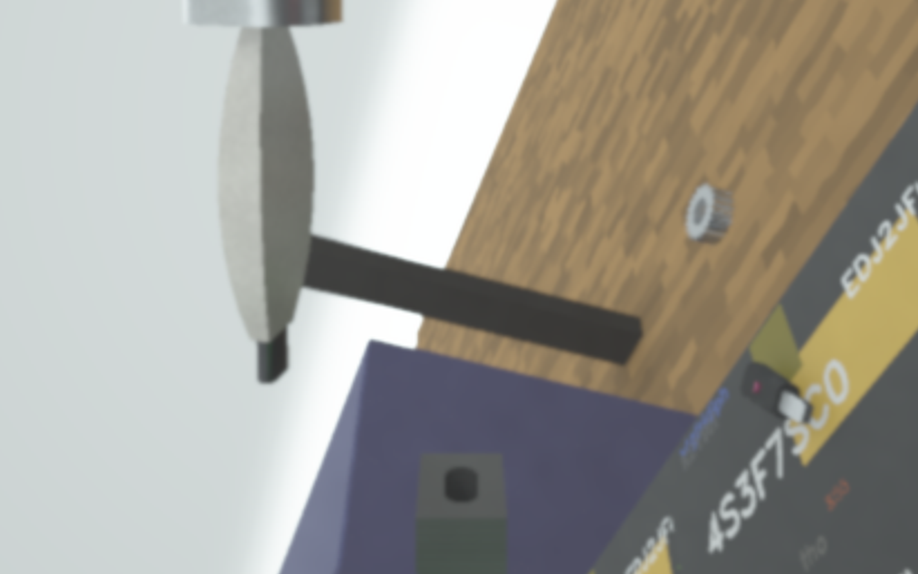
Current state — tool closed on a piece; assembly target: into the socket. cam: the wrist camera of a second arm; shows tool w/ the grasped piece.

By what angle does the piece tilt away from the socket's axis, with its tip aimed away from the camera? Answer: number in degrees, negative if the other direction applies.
0
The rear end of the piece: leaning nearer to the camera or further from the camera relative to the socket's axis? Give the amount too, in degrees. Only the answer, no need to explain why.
0 deg
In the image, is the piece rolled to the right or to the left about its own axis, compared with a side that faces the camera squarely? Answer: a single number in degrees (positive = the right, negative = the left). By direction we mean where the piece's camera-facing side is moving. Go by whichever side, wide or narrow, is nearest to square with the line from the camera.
-26
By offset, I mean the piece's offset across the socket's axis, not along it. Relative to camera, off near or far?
Far
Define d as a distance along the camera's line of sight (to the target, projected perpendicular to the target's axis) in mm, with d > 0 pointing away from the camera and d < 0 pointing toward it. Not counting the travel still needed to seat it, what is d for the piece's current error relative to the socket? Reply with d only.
22.9
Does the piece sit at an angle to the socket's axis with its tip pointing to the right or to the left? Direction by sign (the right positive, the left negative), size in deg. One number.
-1
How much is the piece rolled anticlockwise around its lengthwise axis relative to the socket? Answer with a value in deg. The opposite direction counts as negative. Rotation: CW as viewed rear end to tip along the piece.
-15
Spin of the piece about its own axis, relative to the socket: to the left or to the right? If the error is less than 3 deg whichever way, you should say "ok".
Left
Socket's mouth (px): (461, 484)
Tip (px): (273, 375)
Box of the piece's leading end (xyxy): [257, 365, 289, 385]
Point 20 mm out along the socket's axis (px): (461, 249)
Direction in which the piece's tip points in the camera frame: [-0.01, 0.99, 0.16]
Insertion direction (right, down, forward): [0.00, 0.99, 0.16]
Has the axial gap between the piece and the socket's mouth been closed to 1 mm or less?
Yes
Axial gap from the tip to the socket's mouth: 0.2 mm
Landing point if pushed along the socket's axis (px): (273, 376)
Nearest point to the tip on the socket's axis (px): (461, 482)
